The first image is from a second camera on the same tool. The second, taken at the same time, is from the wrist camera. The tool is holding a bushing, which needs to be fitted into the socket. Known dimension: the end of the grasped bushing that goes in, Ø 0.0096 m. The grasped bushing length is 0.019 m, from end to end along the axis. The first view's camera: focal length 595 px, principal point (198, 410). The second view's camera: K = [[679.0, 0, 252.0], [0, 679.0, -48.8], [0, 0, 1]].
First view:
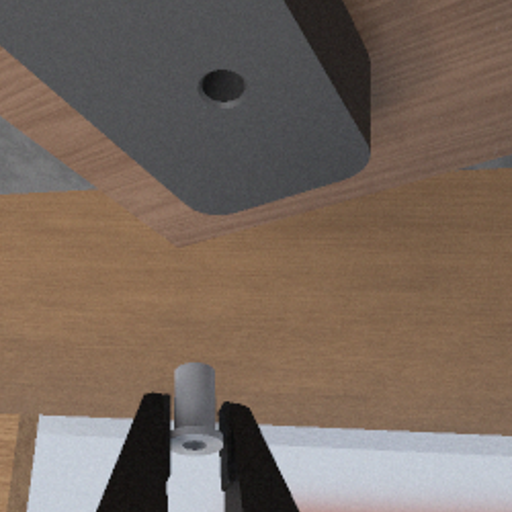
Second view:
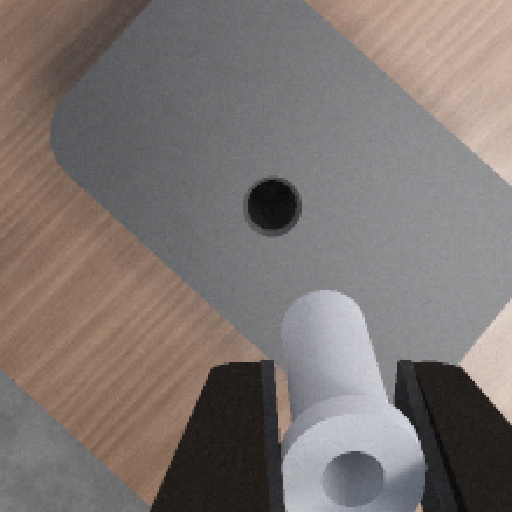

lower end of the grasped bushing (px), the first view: (195, 372)
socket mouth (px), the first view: (223, 89)
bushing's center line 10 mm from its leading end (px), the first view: (194, 410)
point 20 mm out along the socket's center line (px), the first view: (218, 158)
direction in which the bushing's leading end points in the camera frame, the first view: [0.00, -0.90, 0.43]
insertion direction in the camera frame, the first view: [0.07, -0.97, 0.22]
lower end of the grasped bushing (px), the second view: (323, 328)
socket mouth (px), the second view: (272, 206)
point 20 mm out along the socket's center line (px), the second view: (280, 237)
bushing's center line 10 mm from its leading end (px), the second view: (337, 398)
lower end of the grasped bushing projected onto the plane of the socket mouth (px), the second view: (274, 171)
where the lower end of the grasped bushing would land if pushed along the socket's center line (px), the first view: (213, 109)

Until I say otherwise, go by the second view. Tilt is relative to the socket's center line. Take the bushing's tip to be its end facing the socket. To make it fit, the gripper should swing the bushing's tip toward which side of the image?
Left

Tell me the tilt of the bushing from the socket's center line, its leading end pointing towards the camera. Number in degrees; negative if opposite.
13

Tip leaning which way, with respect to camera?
Toward the camera.

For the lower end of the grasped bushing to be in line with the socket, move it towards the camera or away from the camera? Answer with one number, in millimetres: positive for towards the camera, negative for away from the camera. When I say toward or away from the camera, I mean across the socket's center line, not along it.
-7

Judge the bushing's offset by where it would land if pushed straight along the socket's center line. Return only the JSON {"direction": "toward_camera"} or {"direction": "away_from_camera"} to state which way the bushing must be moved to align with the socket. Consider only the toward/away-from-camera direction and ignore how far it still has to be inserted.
{"direction": "away_from_camera"}

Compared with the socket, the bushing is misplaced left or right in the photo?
Right

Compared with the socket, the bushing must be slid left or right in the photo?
Left
